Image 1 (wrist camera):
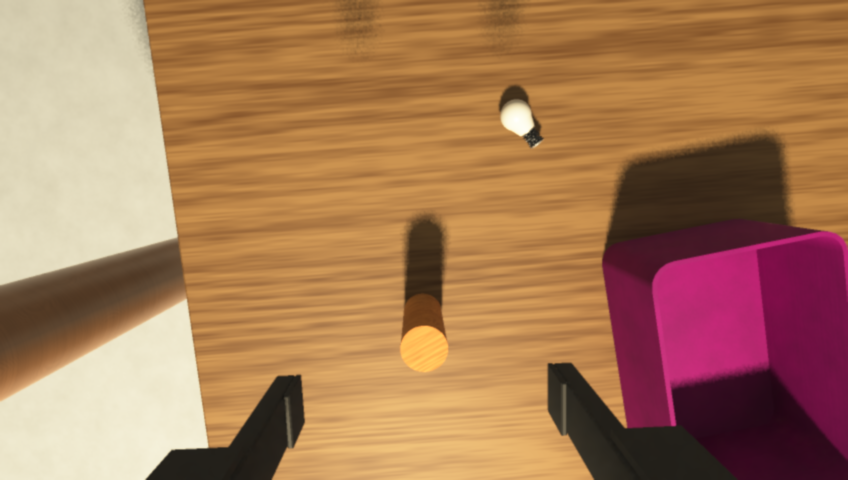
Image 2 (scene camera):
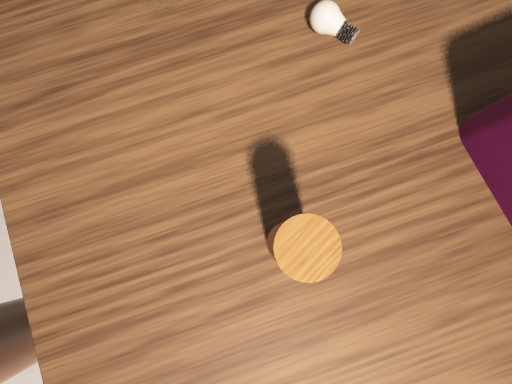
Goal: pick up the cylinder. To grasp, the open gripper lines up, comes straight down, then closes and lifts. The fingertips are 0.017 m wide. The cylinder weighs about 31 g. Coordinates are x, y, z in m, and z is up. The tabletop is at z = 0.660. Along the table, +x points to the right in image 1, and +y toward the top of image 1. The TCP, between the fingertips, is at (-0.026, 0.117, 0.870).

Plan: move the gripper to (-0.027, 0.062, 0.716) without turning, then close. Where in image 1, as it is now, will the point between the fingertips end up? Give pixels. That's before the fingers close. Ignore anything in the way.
(419, 367)

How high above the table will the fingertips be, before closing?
0.056 m

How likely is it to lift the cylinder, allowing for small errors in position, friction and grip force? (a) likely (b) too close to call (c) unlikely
c
